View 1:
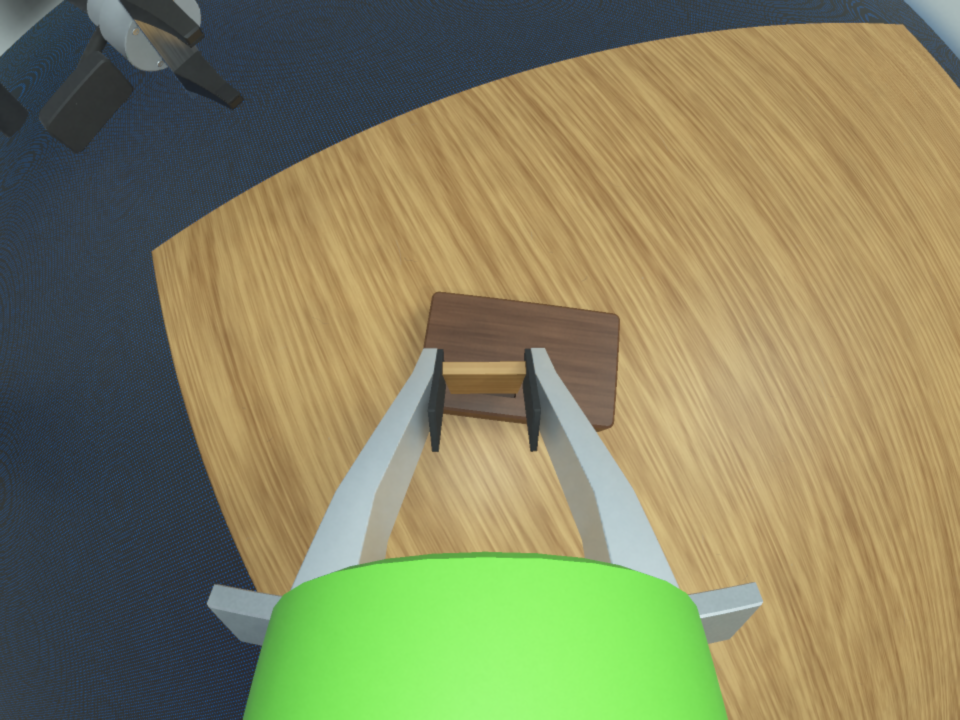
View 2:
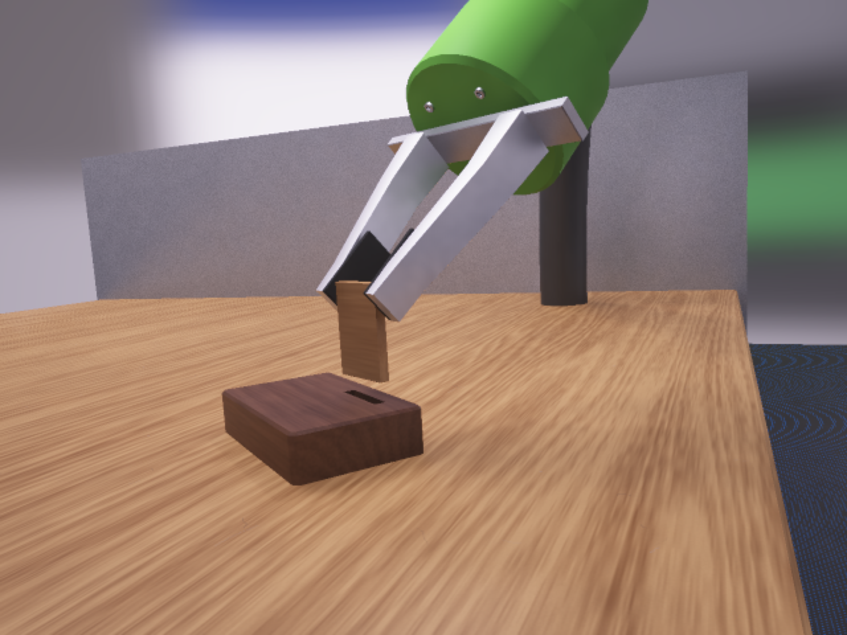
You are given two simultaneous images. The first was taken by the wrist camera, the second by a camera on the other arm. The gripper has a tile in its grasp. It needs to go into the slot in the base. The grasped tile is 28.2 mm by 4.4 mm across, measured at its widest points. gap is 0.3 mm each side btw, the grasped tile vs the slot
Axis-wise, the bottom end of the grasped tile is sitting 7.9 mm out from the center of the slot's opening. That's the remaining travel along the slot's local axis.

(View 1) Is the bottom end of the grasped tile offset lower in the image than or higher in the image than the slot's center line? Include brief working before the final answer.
Lower end at (484, 388), slot at (483, 388)
Gap along the axis ≈ 7.9 mm
Pushed straight in, it lands at (484, 391)
Its miss has a component of 3.0 px down in the image
Scale that way ≈ 2.24 px/mm
Offset = 3.0 / 2.24 = 1.3 mm
=> Lower
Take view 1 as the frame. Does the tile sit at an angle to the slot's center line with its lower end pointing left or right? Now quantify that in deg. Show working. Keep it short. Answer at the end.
Lower end at (484, 388)
30 mm back along its center line: (484, 374)
If it were straight, that would be at (484, 374)
The difference has a component of 0.0 px right
At about 2.79 px/mm, that's 0.0 / 2.79 = 0.0 mm
Its rear end leans asin(0.0 / 30) = 0° that way
=> 0 degrees
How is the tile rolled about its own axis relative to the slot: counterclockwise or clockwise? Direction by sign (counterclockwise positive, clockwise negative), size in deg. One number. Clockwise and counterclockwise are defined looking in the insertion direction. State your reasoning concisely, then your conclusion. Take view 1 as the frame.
Across its lower end, its midline runs from (450, 388) to (517, 388)
Matched to the slot, that would run from (451, 384) to (517, 392)
So it's rolled about 8° counterclockwise
=> 8
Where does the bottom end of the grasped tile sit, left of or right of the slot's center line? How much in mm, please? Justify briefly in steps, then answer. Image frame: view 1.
Lower end at (484, 388), slot at (483, 388)
Gap along the axis ≈ 7.9 mm
Pushed straight in, it lands at (484, 391)
Its miss has a component of 0.6 px right
Scale that way ≈ 2.27 px/mm
Offset = 0.6 / 2.27 = 0.3 mm
=> 0.3 mm right
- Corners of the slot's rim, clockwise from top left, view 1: (452, 379), (516, 387), (515, 398), (450, 390)
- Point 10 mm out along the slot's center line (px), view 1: (483, 384)
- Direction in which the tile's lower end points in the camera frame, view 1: [0.01, 0.24, 0.97]
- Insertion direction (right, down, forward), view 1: [0.01, 0.24, 0.97]
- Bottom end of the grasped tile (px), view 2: (365, 377)
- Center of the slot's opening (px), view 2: (363, 396)
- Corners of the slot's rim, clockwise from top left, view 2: (343, 391), (354, 389), (385, 402), (374, 404)
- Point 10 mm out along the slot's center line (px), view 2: (362, 373)
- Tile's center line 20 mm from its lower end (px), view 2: (361, 330)
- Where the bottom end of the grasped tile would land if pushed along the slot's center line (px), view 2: (366, 396)
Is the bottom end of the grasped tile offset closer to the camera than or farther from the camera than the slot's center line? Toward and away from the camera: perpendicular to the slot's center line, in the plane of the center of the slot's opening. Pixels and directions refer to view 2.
Farther
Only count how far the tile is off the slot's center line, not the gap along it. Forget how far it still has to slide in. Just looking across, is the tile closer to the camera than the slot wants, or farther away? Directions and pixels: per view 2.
farther away
